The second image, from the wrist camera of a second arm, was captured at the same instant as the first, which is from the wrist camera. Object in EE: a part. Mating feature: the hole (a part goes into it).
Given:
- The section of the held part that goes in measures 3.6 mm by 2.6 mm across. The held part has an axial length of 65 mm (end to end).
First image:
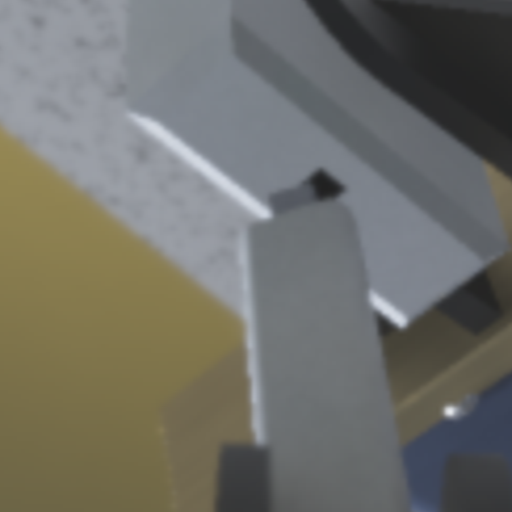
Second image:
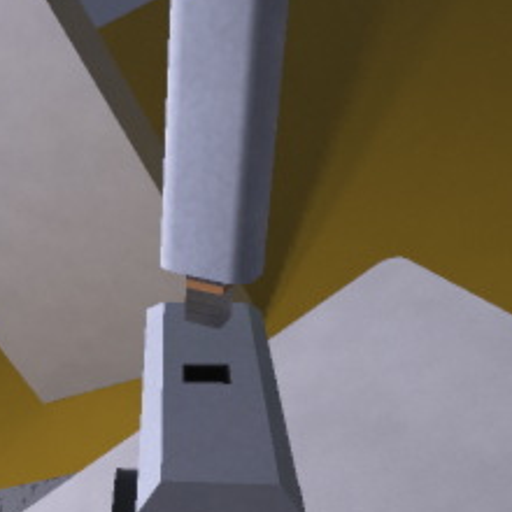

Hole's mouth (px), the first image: (316, 193)
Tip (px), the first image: (294, 199)
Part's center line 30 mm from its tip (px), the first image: (329, 461)
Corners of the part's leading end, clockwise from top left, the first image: (268, 194), (310, 180), (320, 205), (279, 218)
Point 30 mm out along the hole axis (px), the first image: (355, 454)
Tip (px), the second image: (207, 319)
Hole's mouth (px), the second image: (206, 373)
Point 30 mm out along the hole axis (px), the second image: (220, 35)
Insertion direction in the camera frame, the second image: [0.03, 0.90, 0.44]
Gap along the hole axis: 3.9 mm
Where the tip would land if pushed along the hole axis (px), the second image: (206, 356)
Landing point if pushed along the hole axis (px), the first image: (291, 171)
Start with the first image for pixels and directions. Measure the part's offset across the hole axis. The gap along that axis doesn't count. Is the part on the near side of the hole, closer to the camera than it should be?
Yes
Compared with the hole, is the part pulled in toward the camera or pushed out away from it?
Pulled in
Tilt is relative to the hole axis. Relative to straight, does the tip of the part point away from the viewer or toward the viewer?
away
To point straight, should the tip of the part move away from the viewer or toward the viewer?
toward
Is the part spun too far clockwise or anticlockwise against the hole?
clockwise
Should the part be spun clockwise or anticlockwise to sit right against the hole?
anticlockwise
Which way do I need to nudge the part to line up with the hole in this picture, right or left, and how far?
Right, 1.8 mm
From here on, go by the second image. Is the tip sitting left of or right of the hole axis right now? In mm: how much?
Left, 0.1 mm
